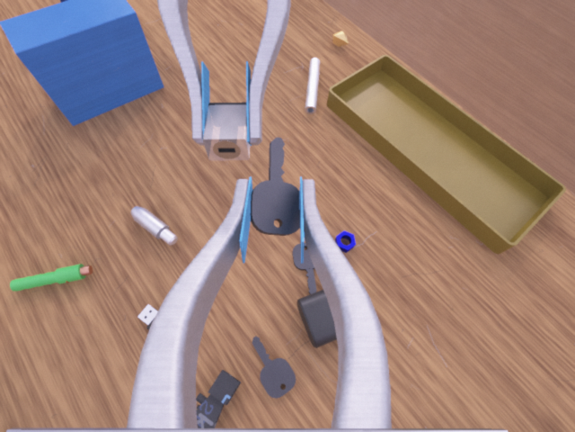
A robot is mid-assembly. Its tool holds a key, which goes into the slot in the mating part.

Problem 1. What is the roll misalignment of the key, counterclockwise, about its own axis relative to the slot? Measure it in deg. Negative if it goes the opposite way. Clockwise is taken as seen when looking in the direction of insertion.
-21
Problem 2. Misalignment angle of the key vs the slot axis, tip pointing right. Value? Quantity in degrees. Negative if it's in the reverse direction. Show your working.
Tip at [278, 138]
30 mm back along its center line: [277, 198]
If it were straight, that would be at [277, 191]
The difference has a component of 1.8 px right
At about 2.25 px/mm, that's 1.8 / 2.25 = 0.8 mm
Its back end leans asin(0.8 / 30) = 2° that way, so its tip points left
Final answer: -2
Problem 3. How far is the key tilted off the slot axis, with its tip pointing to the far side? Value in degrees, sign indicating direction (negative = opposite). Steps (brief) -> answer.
If it were straight, the key would be seen about 47° from end-on
It's seen about 63° from end-on
Its back end leans 63 - 47 = 16° to the far side, so its tip points to the near side
Final answer: -16
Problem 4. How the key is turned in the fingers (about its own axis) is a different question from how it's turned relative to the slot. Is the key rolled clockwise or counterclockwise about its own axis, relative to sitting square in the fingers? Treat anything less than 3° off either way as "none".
Clockwise
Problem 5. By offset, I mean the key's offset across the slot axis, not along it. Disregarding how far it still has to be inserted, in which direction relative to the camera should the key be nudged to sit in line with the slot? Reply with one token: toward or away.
away
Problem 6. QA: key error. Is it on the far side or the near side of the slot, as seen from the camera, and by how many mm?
Near side, 12.4 mm
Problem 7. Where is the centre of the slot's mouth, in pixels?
[226, 150]
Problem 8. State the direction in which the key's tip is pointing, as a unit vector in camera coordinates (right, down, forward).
[0.00, -0.97, 0.25]
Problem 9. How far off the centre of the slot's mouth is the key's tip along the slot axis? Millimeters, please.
0.6 mm
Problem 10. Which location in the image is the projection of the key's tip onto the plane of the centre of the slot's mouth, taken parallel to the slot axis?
[278, 137]
